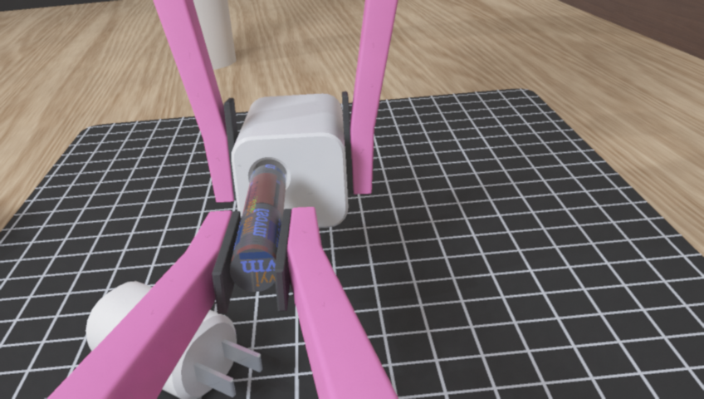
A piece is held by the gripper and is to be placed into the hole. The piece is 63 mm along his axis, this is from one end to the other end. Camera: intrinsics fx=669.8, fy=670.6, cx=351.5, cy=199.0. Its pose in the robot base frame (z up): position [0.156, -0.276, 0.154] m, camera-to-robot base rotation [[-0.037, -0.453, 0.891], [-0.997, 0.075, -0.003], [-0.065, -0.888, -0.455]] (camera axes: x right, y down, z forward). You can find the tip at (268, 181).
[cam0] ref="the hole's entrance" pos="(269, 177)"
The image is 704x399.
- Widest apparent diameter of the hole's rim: 36 px
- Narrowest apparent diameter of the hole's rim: 33 px
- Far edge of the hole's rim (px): (265, 193)
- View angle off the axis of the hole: 21°
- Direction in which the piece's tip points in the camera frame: [-0.06, -0.37, 0.93]
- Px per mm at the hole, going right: 2.9
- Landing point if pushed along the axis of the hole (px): (271, 169)
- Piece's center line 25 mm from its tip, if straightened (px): (261, 212)

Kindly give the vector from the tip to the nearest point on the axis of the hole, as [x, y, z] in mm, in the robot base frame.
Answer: [-0.2, 0.9, -2.7]

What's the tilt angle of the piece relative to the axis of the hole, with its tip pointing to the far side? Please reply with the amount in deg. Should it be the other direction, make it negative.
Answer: 2

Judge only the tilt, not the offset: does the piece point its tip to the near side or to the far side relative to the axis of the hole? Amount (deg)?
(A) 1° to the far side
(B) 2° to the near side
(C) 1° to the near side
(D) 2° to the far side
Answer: D

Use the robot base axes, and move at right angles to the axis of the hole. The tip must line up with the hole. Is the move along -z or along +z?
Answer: -z

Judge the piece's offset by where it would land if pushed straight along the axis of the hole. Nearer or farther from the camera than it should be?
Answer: nearer

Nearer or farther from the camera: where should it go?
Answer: farther

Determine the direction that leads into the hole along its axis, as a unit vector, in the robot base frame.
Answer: [1.00, 0.00, -0.07]
